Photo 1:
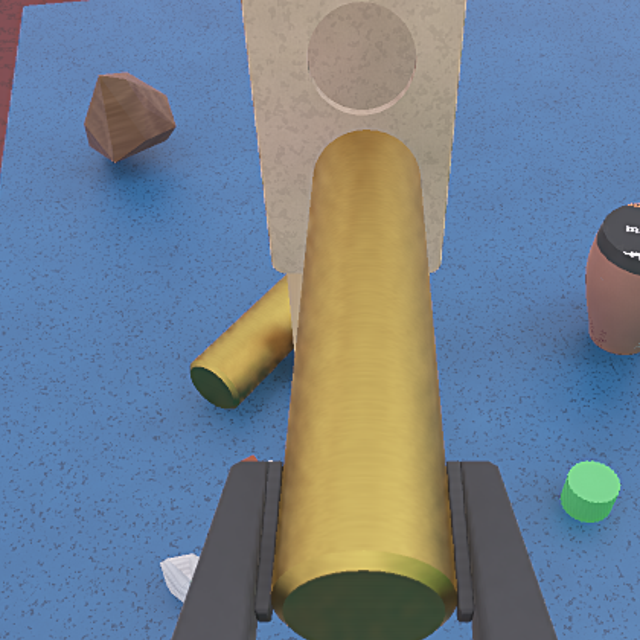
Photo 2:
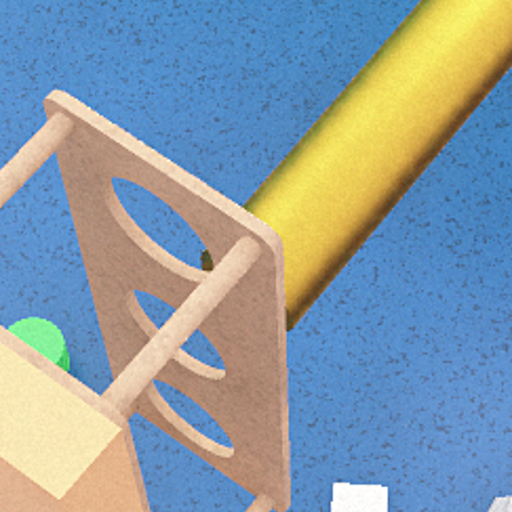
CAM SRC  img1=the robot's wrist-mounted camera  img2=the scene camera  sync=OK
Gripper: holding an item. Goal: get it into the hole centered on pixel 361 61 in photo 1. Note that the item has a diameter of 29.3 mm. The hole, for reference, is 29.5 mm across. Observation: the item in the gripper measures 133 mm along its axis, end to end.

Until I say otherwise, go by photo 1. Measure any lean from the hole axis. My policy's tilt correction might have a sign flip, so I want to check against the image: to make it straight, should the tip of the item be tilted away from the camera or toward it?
The tip should be tilted toward the camera.
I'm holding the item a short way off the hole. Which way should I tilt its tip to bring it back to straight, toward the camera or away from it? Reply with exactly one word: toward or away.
toward
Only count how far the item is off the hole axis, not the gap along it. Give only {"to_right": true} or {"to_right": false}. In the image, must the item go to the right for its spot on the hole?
{"to_right": false}
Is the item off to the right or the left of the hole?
It's off to the right.
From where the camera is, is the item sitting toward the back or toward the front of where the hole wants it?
back
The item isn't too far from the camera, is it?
Yes, it is.
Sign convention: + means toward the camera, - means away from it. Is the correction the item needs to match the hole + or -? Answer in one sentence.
The correction is +.
